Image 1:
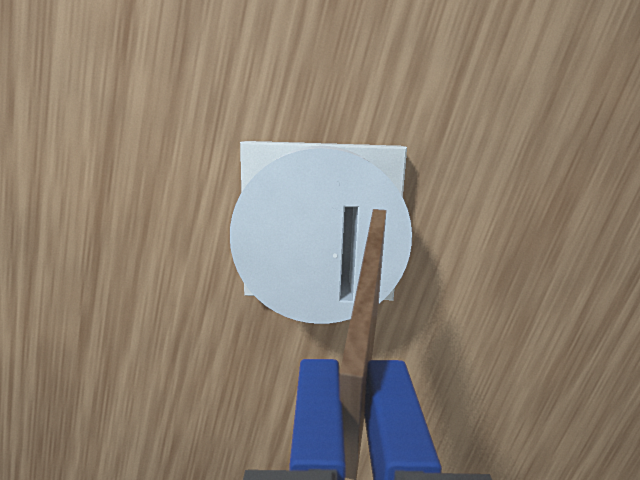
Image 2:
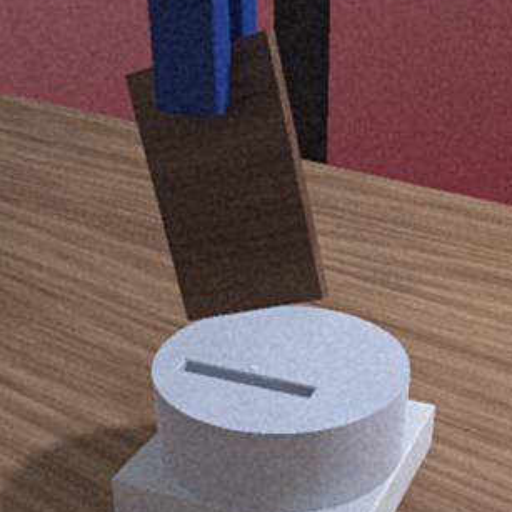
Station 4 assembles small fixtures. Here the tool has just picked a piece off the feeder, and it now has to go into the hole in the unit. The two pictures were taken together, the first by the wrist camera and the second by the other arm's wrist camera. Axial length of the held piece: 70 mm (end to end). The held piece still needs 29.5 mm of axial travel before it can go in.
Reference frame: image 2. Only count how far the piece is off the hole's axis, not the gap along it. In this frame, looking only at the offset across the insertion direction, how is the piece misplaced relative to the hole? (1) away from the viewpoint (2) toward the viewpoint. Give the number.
2
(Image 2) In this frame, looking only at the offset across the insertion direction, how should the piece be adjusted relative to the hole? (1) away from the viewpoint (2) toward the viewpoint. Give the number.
1
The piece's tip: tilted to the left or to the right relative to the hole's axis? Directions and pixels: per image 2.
right
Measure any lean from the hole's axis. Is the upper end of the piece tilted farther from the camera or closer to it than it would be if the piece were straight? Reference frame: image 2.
farther
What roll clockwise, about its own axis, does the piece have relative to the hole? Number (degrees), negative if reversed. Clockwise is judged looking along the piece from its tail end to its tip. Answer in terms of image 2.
-1.1
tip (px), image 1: (376, 259)
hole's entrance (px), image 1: (348, 255)
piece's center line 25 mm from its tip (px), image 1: (369, 303)
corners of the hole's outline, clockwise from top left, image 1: (344, 207), (358, 207), (352, 301), (340, 301)
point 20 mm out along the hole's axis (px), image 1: (351, 271)
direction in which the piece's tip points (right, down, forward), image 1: [0.21, -0.55, 0.81]
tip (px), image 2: (256, 309)
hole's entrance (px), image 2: (245, 377)
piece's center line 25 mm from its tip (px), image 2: (236, 222)
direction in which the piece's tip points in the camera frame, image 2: [0.22, 0.93, 0.29]
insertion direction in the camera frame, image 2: [0.02, 0.81, 0.58]
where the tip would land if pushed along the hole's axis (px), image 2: (258, 395)
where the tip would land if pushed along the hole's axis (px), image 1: (367, 238)
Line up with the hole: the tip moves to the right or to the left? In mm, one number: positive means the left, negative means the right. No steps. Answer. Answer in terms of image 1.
10.6
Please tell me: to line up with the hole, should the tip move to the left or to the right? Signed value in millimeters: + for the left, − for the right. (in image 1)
10.6
